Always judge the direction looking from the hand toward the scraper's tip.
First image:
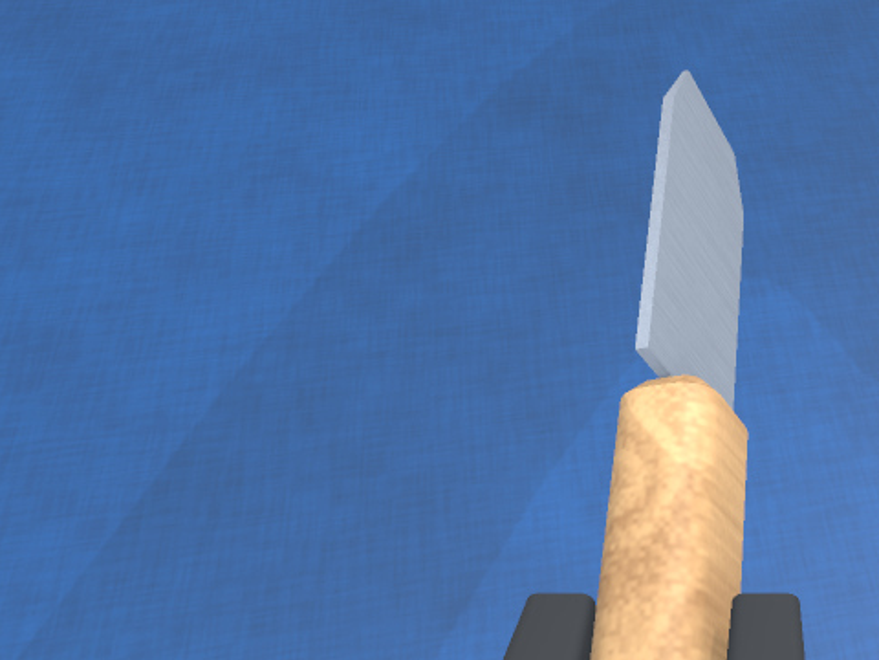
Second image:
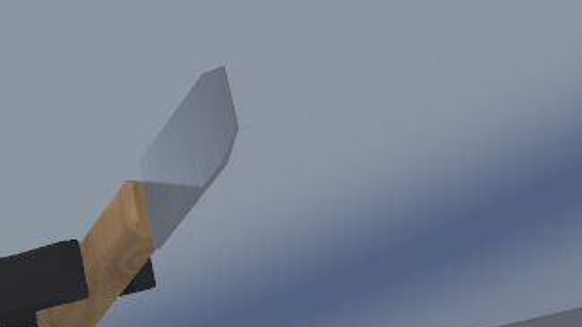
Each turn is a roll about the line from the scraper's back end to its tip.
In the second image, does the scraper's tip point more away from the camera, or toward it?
Toward

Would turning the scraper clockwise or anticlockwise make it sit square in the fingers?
Clockwise
